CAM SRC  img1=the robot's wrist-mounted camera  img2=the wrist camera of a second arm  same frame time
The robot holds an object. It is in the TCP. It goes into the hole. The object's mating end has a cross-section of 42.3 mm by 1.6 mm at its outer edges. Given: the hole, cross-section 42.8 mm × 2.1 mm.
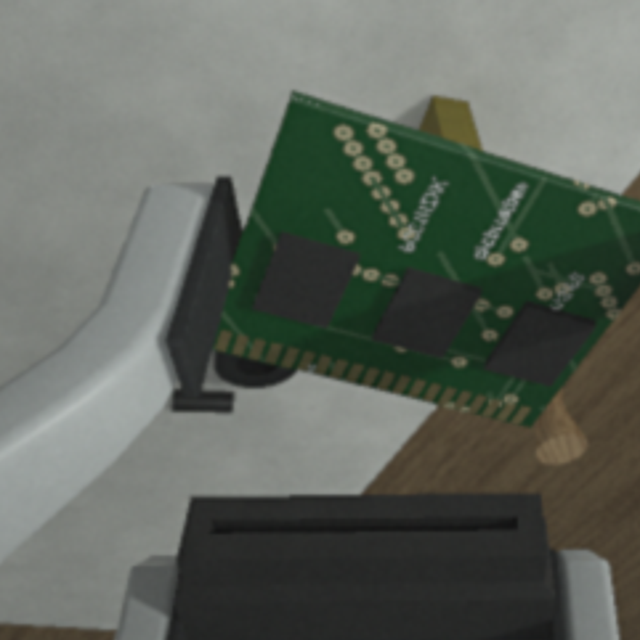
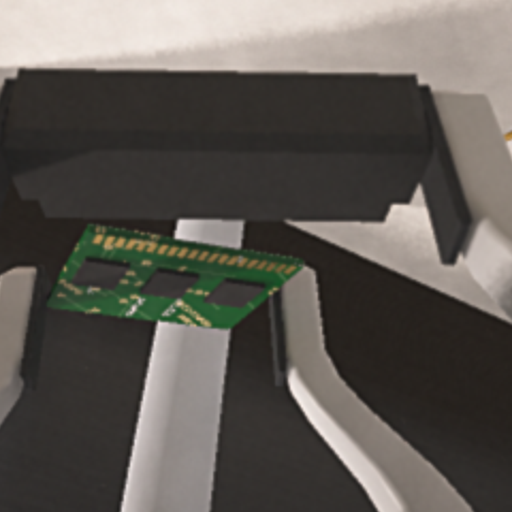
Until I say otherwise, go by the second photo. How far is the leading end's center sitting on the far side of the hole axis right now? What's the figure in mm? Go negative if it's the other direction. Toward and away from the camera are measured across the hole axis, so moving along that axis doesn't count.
3
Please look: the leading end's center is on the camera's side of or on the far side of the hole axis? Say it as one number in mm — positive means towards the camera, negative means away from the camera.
-3
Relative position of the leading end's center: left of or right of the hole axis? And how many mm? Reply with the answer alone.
Left, 2 mm
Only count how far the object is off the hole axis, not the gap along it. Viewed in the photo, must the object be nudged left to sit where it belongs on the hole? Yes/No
No
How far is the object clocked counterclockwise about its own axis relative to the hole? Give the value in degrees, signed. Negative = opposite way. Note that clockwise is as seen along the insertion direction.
-1
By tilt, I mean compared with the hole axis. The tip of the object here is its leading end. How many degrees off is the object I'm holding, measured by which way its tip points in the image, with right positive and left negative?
21°
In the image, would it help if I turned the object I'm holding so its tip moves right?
No
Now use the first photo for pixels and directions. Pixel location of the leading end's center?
[373, 385]
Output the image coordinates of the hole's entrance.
[364, 525]
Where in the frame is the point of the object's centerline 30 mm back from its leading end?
[467, 217]
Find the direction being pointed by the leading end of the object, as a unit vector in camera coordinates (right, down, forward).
[-0.36, 0.73, 0.58]
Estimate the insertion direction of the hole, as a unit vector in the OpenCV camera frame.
[0.00, 0.80, 0.60]
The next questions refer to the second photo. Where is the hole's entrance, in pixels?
[215, 191]
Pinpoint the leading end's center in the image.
[201, 246]
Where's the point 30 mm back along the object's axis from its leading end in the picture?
[151, 302]
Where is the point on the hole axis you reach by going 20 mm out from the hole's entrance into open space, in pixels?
[214, 245]
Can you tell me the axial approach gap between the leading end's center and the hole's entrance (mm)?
27 mm
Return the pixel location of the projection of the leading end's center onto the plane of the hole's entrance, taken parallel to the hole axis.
[200, 174]
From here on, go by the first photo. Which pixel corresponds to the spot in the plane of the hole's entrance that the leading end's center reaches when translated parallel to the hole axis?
[382, 506]
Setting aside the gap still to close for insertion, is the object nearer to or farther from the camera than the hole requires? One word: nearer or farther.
farther
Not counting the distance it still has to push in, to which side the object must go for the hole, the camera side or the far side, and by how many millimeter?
To the camera side, 2 mm.
